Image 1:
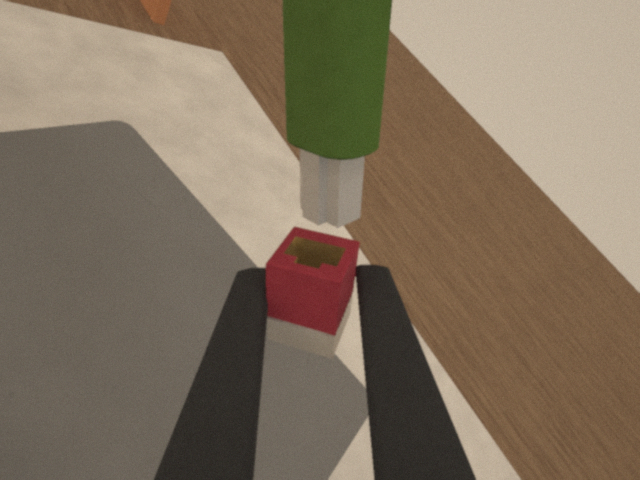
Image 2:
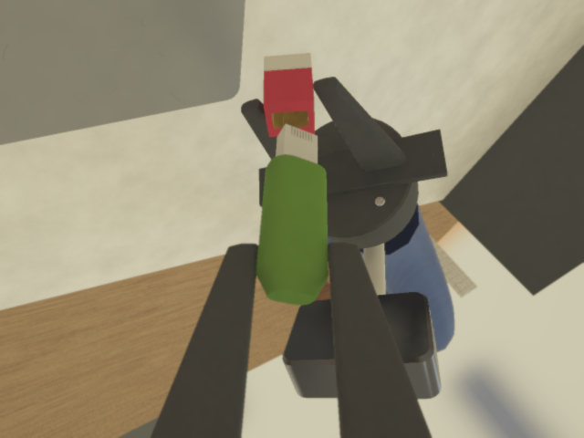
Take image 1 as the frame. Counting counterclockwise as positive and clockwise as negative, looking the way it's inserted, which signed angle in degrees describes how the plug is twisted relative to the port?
-29.3°
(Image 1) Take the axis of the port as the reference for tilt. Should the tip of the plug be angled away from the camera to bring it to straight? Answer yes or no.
yes
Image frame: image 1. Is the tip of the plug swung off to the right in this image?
Yes.
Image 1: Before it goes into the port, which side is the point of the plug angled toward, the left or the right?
It's angled toward the right.
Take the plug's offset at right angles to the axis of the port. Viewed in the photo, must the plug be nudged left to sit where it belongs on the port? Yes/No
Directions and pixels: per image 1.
Yes
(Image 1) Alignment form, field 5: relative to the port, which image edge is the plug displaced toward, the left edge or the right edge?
Right edge
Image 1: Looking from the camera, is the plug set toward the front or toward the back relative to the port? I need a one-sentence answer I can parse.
It is set toward the back.
